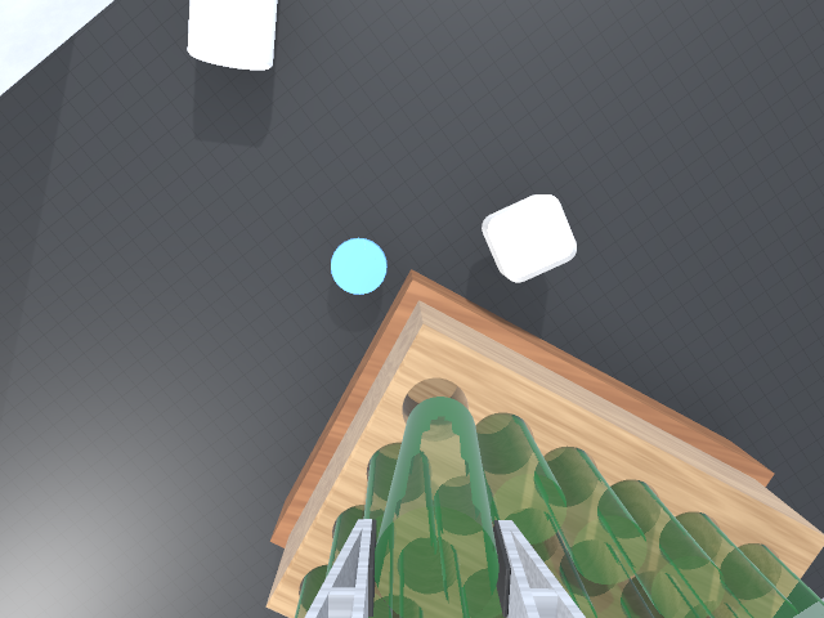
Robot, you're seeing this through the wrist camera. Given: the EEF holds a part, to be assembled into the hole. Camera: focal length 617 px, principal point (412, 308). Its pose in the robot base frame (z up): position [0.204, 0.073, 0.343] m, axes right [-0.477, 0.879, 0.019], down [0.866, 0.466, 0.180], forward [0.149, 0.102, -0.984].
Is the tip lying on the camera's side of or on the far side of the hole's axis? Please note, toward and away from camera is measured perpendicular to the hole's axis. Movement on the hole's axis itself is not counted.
Camera's side

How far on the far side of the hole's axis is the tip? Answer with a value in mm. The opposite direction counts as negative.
-3

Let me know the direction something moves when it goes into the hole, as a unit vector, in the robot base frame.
[0.00, 0.00, -1.00]

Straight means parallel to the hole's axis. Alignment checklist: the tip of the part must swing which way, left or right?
left

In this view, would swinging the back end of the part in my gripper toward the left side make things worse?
Yes

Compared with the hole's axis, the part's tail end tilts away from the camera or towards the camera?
Towards

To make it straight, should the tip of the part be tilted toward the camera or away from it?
The tip should be tilted 6° toward the camera.

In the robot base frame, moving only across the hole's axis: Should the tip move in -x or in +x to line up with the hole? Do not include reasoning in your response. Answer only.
+x
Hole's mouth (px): (435, 409)
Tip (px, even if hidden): (440, 430)
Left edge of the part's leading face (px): (409, 435)
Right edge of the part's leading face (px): (471, 425)
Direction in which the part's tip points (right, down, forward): [0.06, -0.08, 1.00]
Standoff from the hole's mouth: 30 mm
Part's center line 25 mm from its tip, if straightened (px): (445, 459)
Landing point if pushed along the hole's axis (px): (435, 402)
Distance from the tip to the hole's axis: 3 mm
